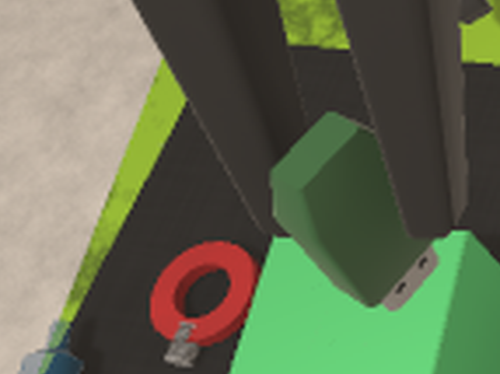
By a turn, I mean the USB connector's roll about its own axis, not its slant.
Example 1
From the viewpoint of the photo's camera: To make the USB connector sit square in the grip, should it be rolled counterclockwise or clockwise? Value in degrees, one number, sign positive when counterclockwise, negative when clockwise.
30
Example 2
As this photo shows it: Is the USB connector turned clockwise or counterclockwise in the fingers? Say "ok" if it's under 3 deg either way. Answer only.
Clockwise
